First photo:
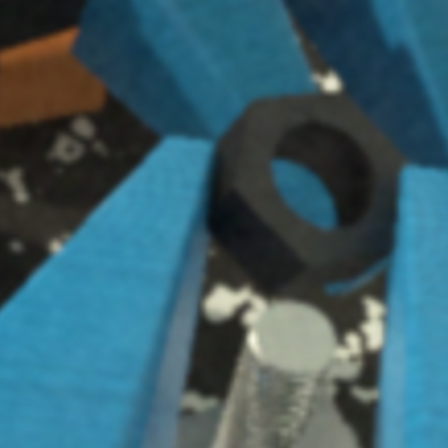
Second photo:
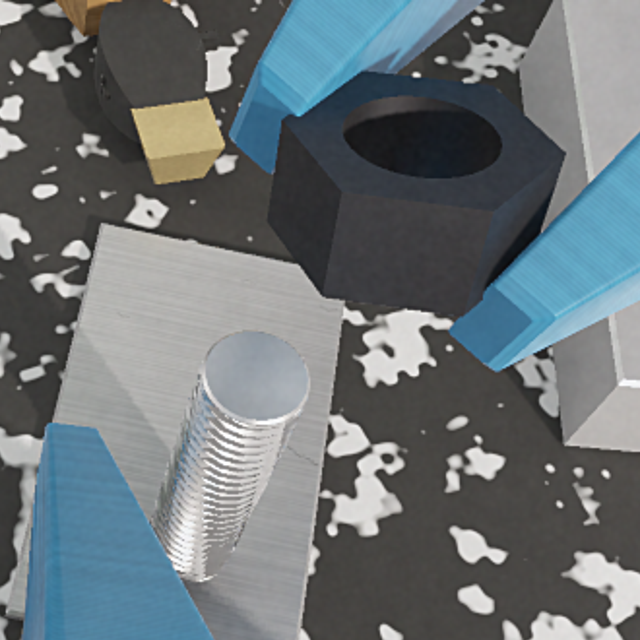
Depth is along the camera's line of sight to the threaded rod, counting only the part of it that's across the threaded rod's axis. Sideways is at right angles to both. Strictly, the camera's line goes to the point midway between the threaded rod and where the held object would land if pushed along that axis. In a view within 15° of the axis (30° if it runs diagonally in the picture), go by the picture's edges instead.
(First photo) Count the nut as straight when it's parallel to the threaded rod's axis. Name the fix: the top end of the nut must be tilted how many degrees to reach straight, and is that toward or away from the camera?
8.9 degrees away from the camera
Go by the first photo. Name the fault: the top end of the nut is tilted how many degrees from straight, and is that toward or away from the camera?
8.9 degrees toward the camera
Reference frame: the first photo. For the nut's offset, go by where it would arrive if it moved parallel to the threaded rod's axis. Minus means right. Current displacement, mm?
6 mm
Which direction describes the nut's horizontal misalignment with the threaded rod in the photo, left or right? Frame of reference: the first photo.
Left
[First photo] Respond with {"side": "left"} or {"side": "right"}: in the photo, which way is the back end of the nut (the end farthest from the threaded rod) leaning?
{"side": "right"}
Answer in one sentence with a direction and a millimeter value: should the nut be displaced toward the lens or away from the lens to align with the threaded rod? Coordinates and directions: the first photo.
It should be displaced 3 mm away from the lens.
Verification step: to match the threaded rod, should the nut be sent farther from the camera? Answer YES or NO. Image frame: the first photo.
YES
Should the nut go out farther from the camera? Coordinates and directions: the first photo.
Yes
